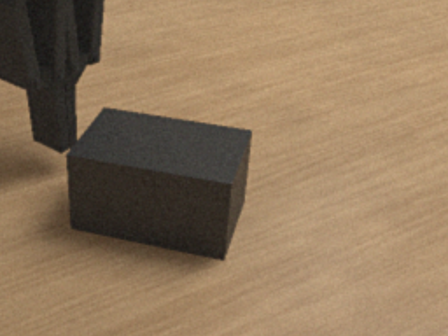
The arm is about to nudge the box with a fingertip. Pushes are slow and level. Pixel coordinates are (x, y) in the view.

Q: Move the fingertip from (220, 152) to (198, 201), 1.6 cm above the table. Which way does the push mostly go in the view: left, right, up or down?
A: down

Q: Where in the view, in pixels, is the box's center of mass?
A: (161, 180)

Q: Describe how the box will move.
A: It slides, and turns clockwise by about 40° (seen from above).
